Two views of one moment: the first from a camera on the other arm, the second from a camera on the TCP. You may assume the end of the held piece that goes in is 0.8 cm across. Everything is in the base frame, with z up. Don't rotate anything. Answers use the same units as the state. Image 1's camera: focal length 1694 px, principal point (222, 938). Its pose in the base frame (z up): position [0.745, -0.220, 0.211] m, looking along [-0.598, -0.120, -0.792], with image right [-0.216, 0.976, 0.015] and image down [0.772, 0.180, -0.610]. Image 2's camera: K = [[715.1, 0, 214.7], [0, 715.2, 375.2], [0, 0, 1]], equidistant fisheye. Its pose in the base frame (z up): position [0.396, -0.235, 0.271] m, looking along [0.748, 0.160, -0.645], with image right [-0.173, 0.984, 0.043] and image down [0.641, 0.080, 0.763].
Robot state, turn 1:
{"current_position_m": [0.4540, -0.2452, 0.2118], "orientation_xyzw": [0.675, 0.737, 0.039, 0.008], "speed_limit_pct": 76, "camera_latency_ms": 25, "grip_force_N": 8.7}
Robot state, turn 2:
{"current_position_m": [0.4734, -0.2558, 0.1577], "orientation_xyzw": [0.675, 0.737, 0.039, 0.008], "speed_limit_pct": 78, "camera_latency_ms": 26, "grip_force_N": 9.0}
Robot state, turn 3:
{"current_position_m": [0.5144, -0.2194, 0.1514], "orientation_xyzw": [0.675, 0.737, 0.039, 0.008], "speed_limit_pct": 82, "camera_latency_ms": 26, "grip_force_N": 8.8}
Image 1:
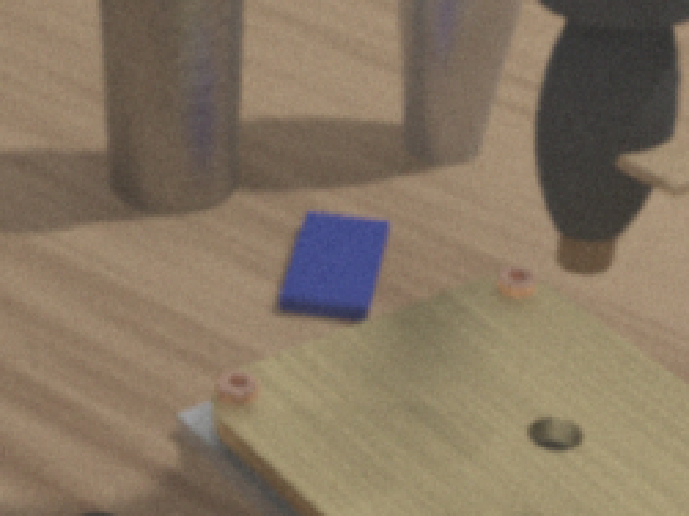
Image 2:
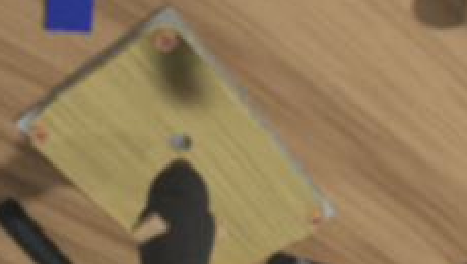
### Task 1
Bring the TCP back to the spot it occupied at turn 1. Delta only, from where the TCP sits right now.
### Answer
[-0.0604, -0.0258, 0.0604]

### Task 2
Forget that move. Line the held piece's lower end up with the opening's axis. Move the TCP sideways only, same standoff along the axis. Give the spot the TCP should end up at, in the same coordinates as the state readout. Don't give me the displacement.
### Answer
[0.5200, -0.2188, 0.1514]

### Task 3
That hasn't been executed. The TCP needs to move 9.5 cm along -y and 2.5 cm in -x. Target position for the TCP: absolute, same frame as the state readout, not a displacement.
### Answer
[0.4894, -0.3144, 0.1514]
